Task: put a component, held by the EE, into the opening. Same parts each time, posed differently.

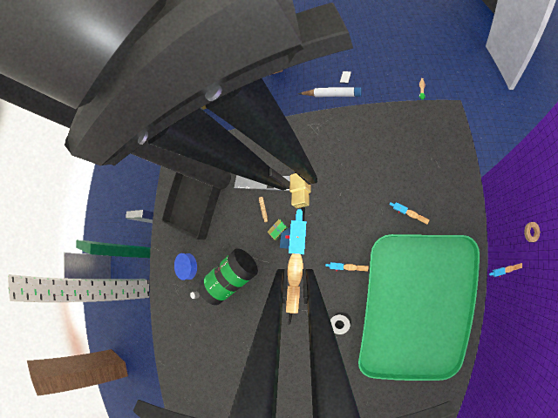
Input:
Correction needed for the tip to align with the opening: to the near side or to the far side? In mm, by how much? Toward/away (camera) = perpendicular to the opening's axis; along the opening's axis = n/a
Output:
1.1 mm to the near side

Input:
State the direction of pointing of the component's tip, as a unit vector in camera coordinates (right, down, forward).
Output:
[0.08, -0.98, 0.20]

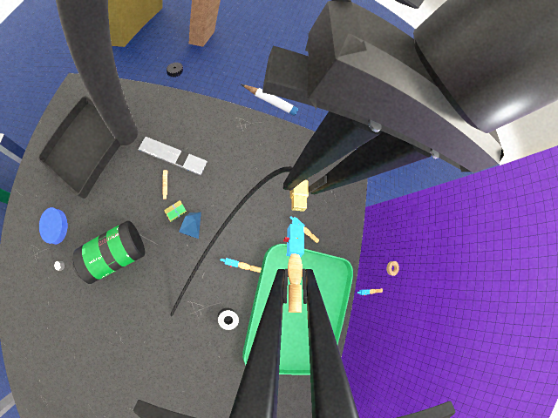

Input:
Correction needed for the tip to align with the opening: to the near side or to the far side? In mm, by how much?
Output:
0.9 mm to the near side

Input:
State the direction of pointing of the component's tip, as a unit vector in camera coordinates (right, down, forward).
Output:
[0.01, -0.83, 0.56]

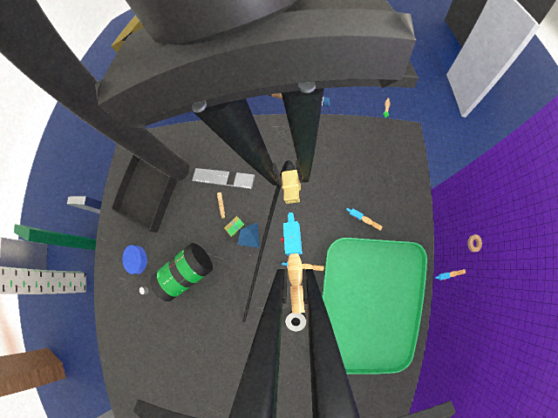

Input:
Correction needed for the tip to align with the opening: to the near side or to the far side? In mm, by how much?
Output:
1.2 mm to the near side

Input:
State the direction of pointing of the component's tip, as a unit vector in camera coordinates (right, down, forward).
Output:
[-0.07, -0.92, 0.39]

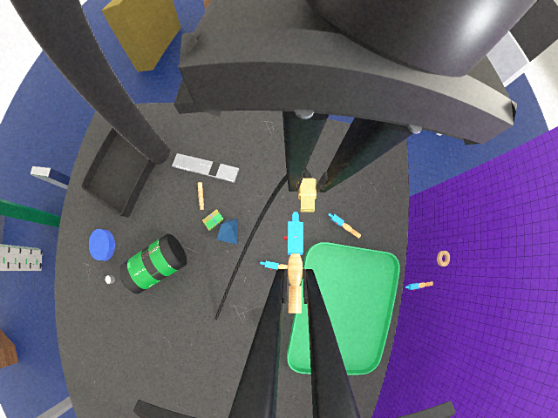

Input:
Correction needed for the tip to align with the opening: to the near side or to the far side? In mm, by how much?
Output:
0.0 mm

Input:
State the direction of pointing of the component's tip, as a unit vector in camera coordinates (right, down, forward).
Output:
[0.01, -0.93, 0.37]

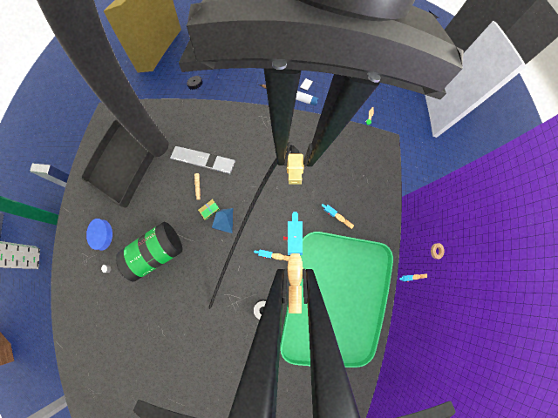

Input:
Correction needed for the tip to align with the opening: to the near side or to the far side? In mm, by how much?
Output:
0.1 mm to the far side

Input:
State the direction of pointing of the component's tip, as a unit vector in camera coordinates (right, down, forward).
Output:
[0.00, -0.93, 0.37]

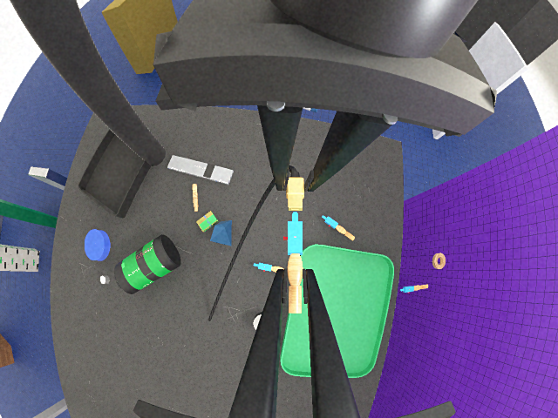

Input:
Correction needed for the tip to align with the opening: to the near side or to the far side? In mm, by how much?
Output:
0.0 mm

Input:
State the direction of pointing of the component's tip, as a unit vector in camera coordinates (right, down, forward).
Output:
[0.00, -0.93, 0.37]

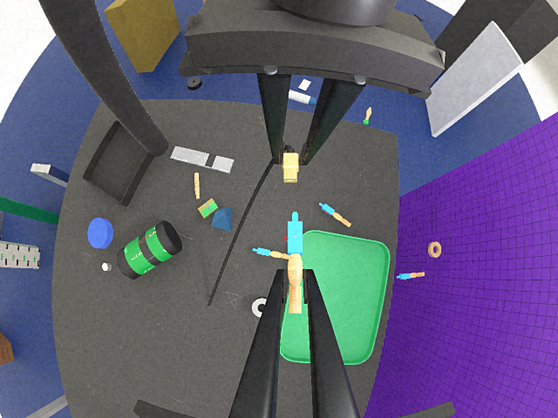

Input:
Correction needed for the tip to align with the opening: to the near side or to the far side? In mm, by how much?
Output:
4.9 mm to the far side

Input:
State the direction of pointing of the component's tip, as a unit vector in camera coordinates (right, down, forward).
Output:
[0.00, -0.93, 0.37]

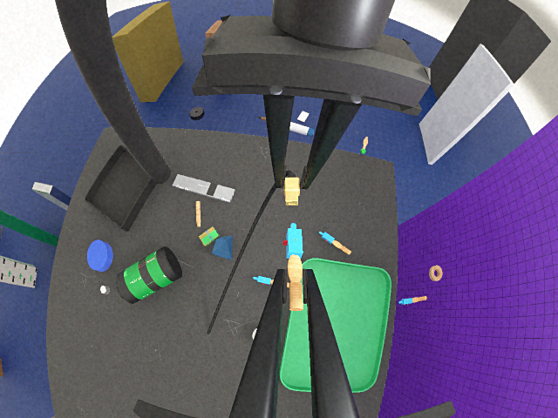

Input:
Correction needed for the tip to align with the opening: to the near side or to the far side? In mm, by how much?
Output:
1.1 mm to the near side

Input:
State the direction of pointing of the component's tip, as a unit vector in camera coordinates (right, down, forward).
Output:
[-0.02, -0.71, 0.70]
